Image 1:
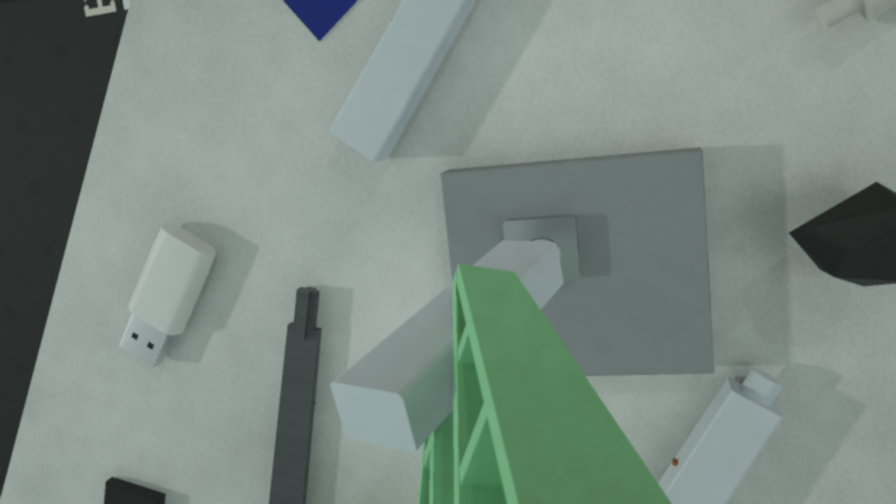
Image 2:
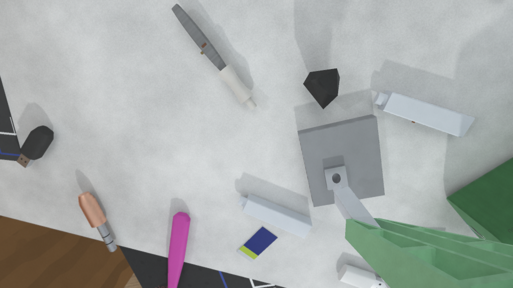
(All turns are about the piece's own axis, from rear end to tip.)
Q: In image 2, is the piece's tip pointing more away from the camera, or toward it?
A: away
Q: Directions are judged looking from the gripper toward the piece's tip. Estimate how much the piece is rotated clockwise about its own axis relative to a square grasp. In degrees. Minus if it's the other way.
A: -29
